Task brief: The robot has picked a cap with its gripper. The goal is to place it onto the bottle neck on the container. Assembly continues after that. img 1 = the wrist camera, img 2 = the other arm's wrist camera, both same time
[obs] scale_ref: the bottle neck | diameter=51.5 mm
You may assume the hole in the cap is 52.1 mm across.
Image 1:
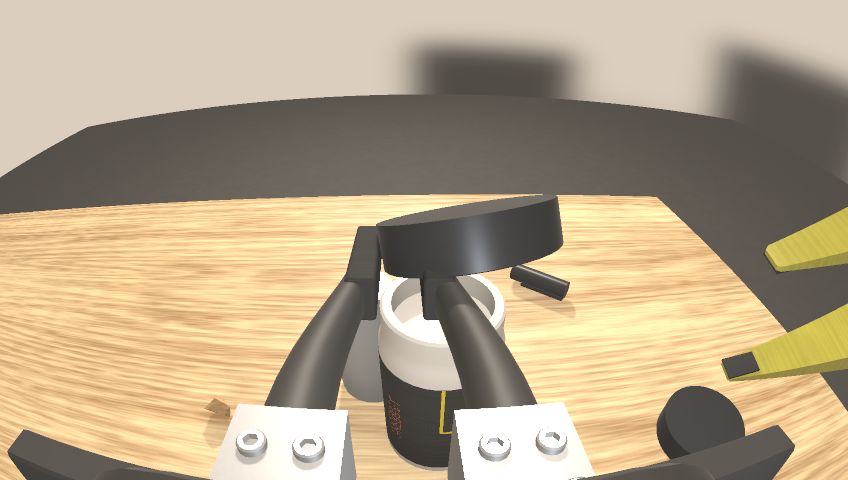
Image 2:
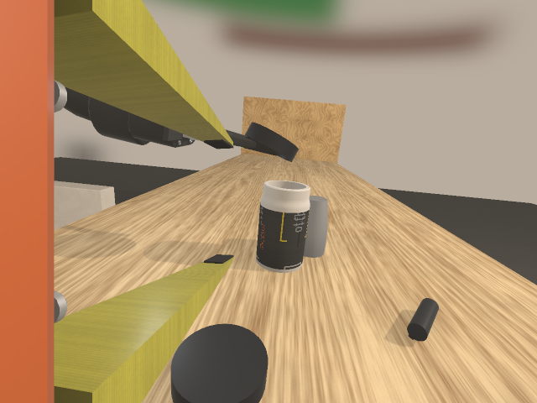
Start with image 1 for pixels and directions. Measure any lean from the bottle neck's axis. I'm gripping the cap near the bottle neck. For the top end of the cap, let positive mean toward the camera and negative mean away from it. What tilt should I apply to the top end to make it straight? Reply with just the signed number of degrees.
23
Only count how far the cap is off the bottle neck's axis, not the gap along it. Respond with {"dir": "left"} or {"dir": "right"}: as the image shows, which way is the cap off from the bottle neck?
{"dir": "right"}
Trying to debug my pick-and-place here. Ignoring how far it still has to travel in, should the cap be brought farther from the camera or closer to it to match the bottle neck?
Farther
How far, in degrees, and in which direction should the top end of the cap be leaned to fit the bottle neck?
12° to the right
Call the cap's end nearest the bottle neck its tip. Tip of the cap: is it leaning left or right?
Right.
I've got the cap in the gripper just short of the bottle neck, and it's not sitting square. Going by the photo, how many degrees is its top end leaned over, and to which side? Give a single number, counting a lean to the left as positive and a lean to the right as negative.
12°
